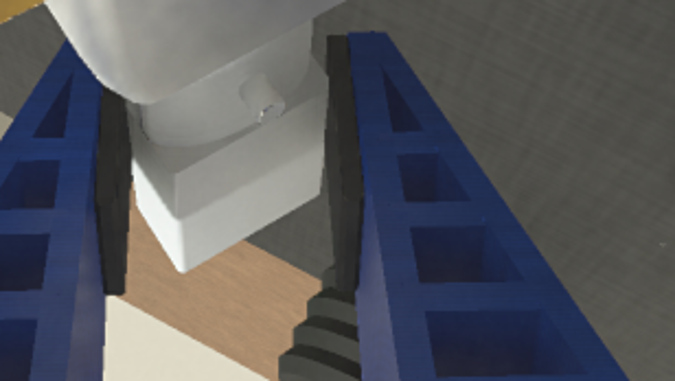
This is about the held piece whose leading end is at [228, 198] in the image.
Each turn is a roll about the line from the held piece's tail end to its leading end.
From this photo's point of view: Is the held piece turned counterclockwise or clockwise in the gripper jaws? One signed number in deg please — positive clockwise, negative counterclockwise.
-31
